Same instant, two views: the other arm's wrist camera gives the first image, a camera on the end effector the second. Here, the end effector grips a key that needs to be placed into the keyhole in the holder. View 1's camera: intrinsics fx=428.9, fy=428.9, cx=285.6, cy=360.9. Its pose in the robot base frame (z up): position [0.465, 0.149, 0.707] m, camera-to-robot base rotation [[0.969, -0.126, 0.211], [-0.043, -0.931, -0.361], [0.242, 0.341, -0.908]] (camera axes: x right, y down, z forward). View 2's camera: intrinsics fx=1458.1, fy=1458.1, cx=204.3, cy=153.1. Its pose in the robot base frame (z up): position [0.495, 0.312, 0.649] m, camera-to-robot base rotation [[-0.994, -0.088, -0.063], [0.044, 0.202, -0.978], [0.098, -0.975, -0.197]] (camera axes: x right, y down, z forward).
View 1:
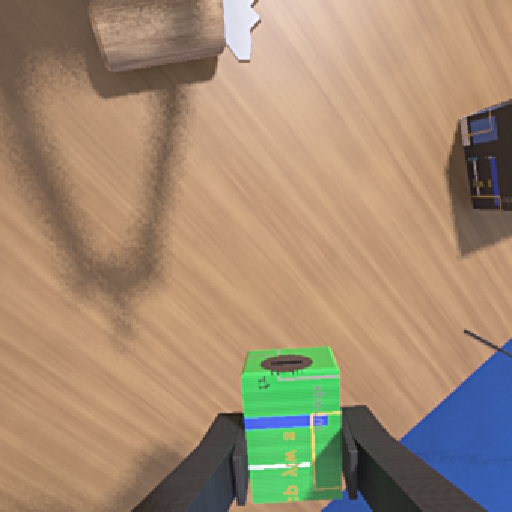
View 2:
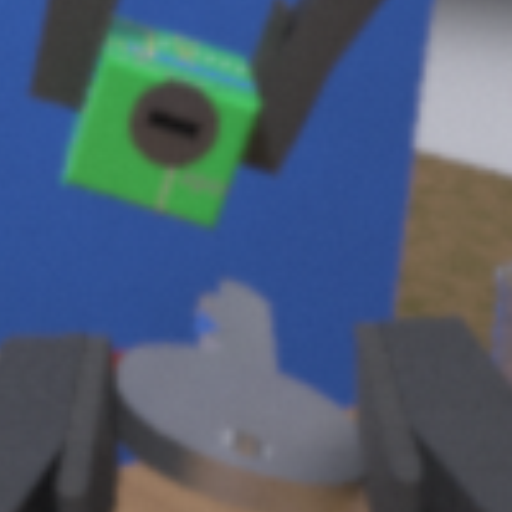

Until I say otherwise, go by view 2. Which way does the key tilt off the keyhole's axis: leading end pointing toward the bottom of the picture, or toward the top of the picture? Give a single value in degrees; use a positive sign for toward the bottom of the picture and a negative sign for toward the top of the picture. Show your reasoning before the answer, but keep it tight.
Leading end at (230, 291)
30 mm back along its center line: (237, 418)
If it were straight, that would be at (251, 424)
The difference has a component of 5.4 px toward the top of the picture
At about 11.73 px/mm, that's 5.4 / 11.73 = 0.5 mm
Its rear end leans asin(0.5 / 30) = 1° that way, so its leading end points toward the bottom of the picture
So: 1
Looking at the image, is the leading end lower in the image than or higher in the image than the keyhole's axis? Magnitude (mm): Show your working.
Leading end at (230, 291), keyhole at (174, 124)
Gap along the axis ≈ 62.9 mm
Pushed straight in, it lands at (205, 135)
Its miss has a component of 10.9 px toward the bottom of the picture
Scale that way ≈ 6.94 px/mm
Offset = 10.9 / 6.94 = 1.6 mm
So: Lower, 1.6 mm
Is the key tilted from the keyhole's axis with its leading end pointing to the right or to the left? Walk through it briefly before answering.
Leading end at (230, 291)
30 mm back along its center line: (237, 418)
If it were straight, that would be at (251, 424)
The difference has a component of 14.5 px to the left
At about 12.74 px/mm, that's 14.5 / 12.74 = 1.1 mm
Its rear end leans asin(1.1 / 30) = 2° that way, so its leading end points to the right
So: Right
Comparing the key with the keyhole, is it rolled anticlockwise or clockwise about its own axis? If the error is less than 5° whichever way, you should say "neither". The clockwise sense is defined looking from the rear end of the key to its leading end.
neither
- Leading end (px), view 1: (244, 61)
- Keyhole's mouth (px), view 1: (286, 363)
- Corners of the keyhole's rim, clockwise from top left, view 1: (271, 362), (301, 360), (302, 363), (270, 365)
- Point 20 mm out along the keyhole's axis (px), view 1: (281, 279)
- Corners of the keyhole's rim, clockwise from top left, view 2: (151, 107), (202, 124), (196, 141), (145, 124)
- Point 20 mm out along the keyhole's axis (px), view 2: (176, 162)
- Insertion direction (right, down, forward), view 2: [-0.04, -0.26, 0.97]
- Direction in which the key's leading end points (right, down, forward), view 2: [0.00, -0.24, 0.97]
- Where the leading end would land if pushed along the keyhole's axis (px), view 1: (267, 364)
